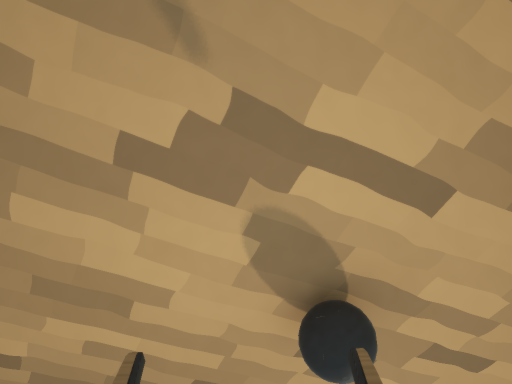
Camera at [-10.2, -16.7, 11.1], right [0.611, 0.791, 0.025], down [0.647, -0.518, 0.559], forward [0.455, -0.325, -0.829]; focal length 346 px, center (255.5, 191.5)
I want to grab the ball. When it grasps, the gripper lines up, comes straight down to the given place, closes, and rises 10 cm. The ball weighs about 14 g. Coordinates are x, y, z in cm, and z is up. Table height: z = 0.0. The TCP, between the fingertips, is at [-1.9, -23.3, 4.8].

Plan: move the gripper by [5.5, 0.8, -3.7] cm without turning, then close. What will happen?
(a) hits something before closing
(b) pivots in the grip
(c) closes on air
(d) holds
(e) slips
d

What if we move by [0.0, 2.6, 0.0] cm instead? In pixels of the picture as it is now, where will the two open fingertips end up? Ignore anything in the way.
[203, 324] and [423, 320]
